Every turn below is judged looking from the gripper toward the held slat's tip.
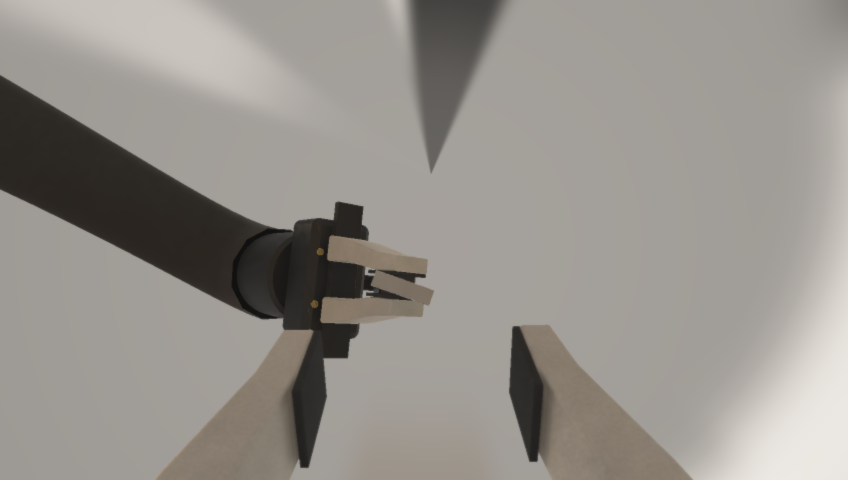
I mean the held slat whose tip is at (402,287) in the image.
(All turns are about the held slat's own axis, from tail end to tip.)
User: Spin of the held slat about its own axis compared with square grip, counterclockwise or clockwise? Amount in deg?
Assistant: counterclockwise, 14°
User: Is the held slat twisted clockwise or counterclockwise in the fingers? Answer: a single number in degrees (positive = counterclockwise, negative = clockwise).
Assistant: +14
